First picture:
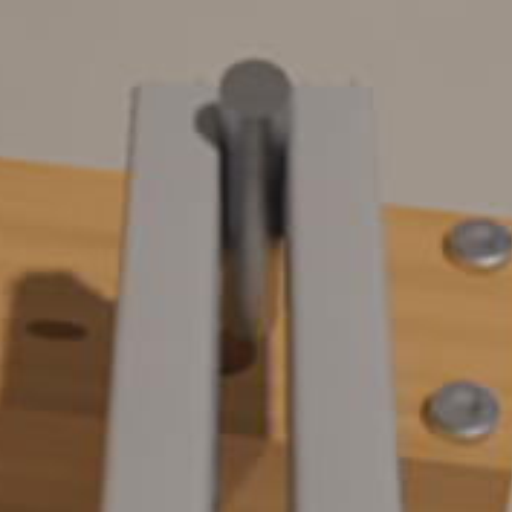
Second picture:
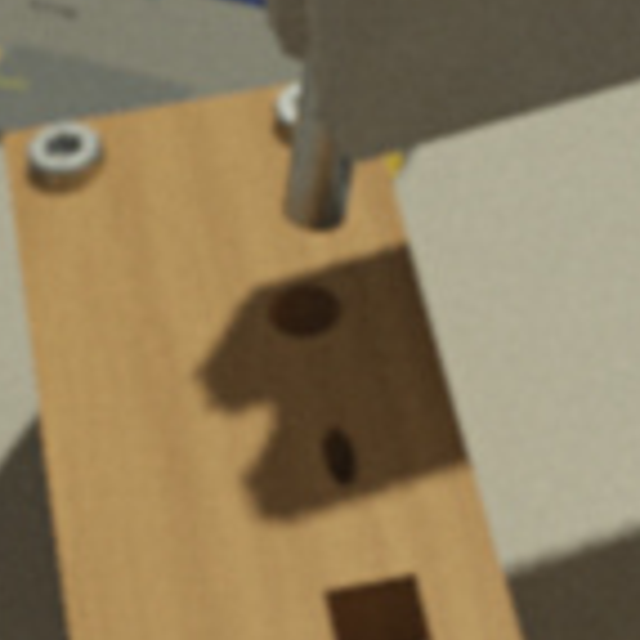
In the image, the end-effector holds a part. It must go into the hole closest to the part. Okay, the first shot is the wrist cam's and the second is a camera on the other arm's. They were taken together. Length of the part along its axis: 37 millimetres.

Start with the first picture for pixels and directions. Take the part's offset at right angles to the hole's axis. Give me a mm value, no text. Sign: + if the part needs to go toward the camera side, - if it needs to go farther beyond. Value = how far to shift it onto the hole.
-2.5
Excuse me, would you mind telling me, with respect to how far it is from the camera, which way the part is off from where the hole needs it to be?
Too near the camera
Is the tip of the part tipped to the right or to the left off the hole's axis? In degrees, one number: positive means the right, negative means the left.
0
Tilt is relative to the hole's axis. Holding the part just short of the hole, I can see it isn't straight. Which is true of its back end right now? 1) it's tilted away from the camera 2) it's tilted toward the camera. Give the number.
2
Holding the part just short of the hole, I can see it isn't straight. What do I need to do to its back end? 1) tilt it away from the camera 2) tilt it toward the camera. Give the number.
1
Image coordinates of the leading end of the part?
(249, 313)
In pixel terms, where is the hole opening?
(225, 351)
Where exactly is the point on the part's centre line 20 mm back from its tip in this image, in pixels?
(252, 204)
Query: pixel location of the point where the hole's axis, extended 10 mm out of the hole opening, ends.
(224, 283)
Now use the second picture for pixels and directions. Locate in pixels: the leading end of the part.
(314, 212)
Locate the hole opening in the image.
(305, 310)
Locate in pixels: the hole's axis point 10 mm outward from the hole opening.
(293, 224)
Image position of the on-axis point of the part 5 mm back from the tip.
(322, 164)
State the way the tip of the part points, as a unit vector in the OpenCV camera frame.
[-0.17, 0.71, 0.68]
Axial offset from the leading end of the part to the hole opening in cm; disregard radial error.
0.85 cm
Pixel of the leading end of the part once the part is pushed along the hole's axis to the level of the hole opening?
(323, 284)
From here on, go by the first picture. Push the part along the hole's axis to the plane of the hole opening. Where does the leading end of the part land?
(249, 370)
